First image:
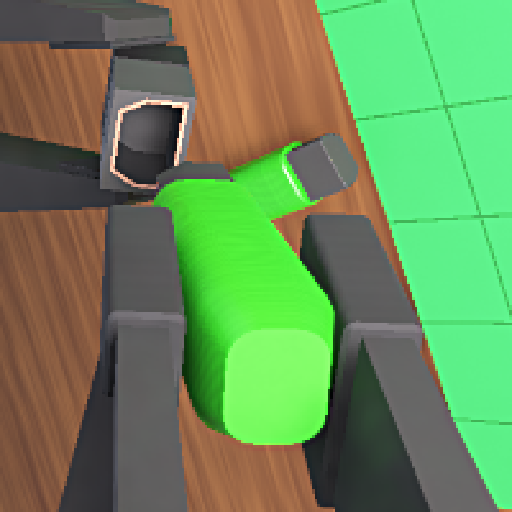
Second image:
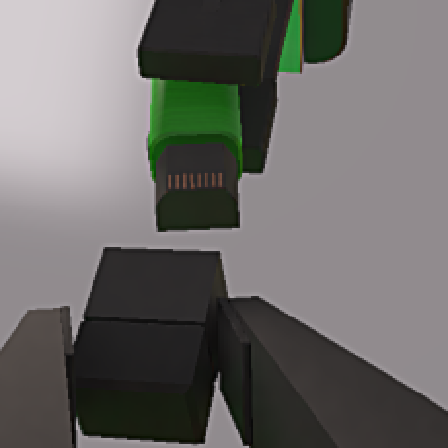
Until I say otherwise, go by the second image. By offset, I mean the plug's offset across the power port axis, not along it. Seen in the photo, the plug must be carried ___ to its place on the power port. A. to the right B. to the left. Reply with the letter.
B

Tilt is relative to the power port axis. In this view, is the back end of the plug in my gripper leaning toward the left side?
Yes

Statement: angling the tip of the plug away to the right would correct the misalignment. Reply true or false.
false

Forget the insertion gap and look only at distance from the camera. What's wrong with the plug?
Too far from the camera.

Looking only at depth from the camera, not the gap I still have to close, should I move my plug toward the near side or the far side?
Toward the near side.

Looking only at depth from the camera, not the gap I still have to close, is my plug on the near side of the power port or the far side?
It's on the far side.

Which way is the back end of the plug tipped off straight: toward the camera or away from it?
The back end is tipped away from the camera.

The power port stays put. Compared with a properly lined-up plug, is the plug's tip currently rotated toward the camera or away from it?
The tip is rotated 6.6° toward the camera.

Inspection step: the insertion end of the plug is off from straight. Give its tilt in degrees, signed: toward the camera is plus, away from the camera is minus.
6.6°
